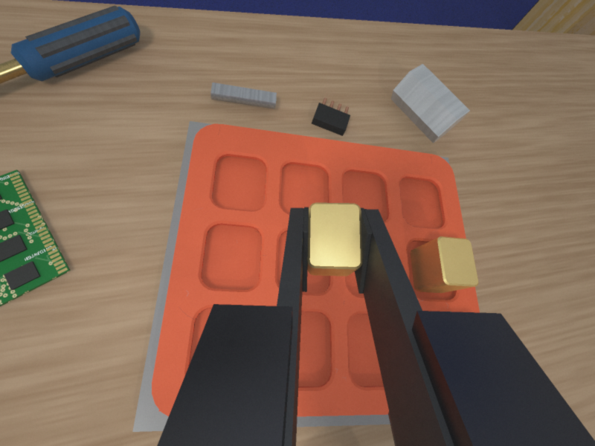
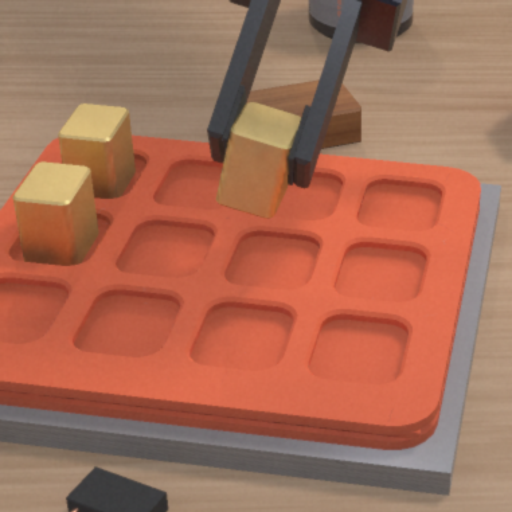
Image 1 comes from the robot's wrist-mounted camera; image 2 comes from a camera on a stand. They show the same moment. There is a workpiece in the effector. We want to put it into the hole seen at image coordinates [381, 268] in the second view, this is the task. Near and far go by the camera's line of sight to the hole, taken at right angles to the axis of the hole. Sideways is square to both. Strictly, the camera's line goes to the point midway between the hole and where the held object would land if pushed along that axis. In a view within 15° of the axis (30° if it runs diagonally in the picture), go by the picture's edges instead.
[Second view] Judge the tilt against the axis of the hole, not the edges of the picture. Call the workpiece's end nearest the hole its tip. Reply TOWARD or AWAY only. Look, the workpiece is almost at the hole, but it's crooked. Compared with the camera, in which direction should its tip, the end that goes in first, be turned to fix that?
AWAY
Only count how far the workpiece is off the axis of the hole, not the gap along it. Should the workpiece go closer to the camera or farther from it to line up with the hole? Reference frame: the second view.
Closer
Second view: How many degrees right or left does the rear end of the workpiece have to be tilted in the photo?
14° left.
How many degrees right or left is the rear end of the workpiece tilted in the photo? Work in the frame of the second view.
14° right.
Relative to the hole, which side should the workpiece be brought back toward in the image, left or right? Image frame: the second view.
Right
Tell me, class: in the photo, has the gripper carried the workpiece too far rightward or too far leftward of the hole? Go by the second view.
It has carried it too far leftward.
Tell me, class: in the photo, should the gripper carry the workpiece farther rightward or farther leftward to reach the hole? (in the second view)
It should carry it farther rightward.
